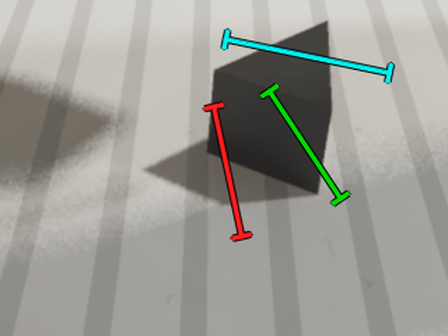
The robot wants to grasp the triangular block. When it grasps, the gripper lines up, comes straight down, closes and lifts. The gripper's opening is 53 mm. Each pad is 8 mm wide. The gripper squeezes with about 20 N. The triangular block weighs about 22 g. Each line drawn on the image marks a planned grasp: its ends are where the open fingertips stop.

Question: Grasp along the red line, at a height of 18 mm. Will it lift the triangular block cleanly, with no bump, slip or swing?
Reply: No
